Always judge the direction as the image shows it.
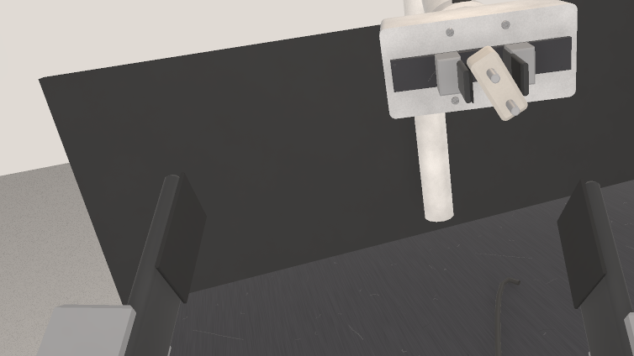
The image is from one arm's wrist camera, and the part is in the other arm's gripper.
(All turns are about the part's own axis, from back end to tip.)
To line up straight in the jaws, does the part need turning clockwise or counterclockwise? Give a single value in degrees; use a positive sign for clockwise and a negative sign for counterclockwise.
28
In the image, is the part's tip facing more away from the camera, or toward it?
toward
